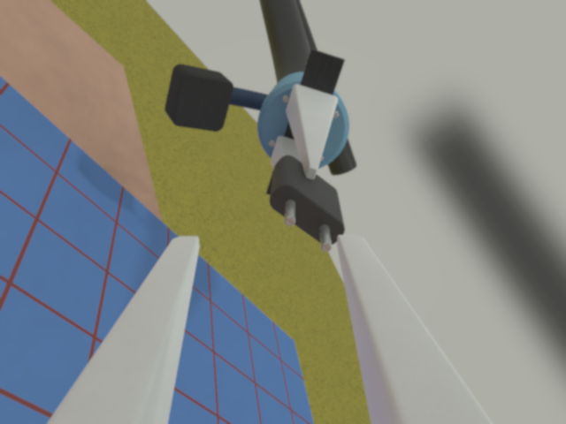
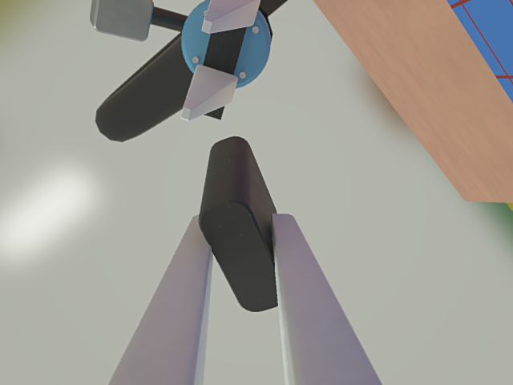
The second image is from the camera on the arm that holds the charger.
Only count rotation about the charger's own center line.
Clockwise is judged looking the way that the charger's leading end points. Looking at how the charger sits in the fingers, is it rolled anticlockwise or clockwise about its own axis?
anticlockwise
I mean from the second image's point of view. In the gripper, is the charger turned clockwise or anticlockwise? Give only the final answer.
anticlockwise
